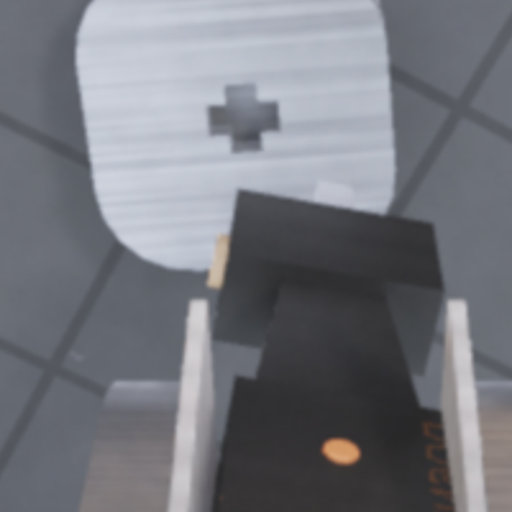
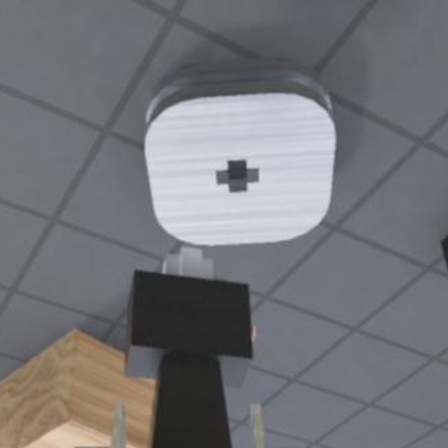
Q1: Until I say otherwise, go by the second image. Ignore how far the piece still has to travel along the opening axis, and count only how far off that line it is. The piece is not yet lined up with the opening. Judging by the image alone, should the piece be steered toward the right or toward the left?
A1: Toward the right
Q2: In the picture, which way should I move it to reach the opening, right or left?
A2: right
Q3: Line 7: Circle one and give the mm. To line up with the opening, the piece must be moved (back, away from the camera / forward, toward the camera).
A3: Back, away from the camera, 2.2 mm
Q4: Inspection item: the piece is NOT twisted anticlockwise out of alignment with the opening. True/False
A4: True
